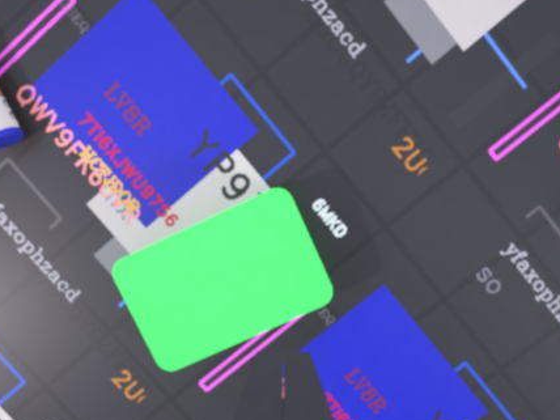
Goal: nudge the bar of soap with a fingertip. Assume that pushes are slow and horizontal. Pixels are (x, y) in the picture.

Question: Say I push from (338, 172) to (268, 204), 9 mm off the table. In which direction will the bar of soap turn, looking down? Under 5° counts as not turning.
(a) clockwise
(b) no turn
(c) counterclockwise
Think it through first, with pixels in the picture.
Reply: In the picture, it goes mostly left.
The center of mass is at (225, 277).
The push's line passes above the center of mass.
Pushing left, above the center of mass, turns it counterclockwise.
Answer: c
